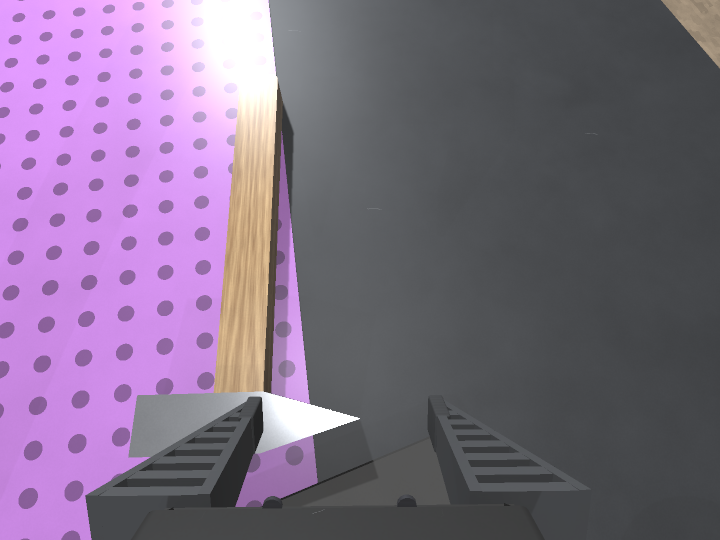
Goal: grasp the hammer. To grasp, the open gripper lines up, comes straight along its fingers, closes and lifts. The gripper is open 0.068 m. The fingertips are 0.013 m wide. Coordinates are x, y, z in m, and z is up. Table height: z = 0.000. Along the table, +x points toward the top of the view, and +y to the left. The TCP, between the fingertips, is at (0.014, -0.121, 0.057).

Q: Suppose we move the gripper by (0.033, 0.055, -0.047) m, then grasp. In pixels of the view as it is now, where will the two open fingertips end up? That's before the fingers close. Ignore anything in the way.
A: (184, 348) and (309, 347)

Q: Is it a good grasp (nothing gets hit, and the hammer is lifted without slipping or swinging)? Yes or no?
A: Yes
